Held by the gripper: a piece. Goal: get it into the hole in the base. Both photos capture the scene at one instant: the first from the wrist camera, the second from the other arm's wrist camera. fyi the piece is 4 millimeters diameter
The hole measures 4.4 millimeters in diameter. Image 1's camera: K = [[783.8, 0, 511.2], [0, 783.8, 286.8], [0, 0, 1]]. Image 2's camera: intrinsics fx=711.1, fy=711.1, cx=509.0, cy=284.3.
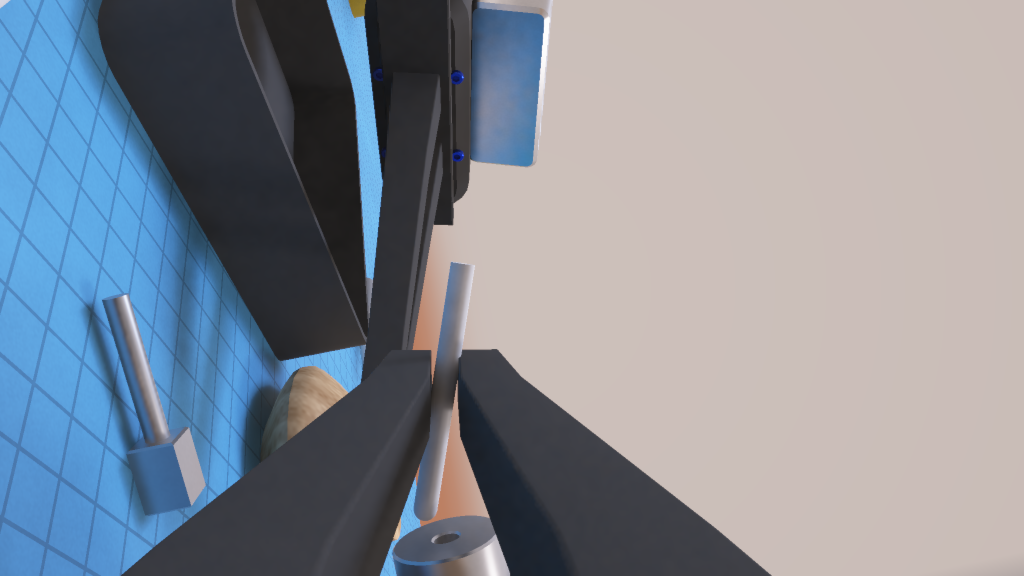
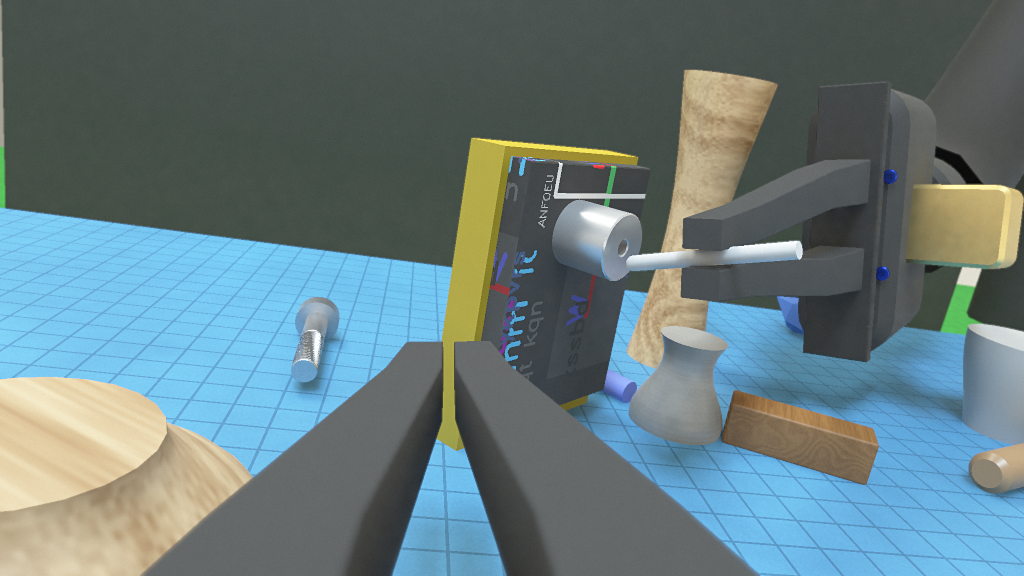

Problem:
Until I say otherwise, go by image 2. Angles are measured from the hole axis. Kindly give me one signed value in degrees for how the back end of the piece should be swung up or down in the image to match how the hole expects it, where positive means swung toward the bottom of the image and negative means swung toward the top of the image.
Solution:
+19.2°
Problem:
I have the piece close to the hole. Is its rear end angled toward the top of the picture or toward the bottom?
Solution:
Top
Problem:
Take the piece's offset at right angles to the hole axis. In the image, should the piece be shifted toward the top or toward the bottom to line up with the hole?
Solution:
Toward the top
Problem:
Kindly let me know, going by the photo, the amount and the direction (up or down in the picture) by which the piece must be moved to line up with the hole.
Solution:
Up, 3.6 mm
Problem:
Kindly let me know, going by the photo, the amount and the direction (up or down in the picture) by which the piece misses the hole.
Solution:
Down, 3.6 mm
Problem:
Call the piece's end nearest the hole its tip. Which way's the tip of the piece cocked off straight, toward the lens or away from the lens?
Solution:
Away
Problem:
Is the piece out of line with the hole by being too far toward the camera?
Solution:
Yes
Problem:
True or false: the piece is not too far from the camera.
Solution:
True
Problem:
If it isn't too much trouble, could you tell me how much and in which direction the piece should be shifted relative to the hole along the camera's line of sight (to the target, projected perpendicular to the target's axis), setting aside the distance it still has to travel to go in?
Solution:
0.9 mm away from the camera
